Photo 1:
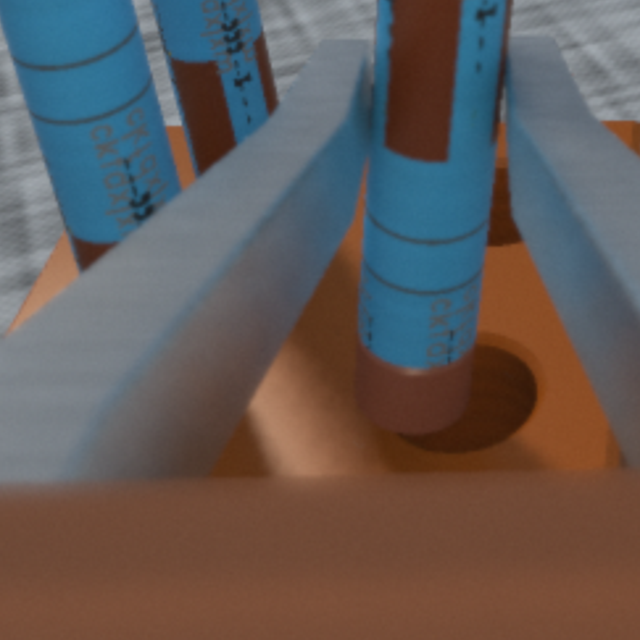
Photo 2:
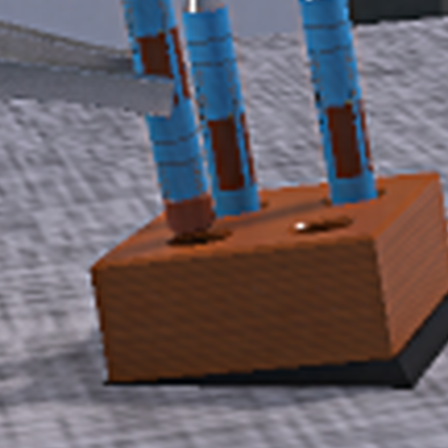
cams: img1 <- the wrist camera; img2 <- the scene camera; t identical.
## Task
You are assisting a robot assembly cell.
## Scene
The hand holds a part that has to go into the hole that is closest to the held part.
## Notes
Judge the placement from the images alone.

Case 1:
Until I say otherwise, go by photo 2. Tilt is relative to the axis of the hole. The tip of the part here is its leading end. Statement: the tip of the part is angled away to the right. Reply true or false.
true

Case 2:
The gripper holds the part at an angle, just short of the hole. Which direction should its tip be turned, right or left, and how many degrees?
Left, 2 degrees

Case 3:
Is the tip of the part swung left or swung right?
It's swung right.

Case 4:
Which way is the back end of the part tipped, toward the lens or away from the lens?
Toward the lens

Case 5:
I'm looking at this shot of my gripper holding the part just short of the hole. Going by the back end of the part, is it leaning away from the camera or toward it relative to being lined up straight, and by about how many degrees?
Toward the camera, 11°

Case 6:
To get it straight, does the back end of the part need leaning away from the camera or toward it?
Away from the camera

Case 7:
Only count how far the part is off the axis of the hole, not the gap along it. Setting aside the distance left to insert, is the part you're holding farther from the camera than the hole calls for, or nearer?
Farther

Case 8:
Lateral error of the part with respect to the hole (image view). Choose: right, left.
Left

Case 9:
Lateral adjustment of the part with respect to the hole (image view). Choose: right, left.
Right
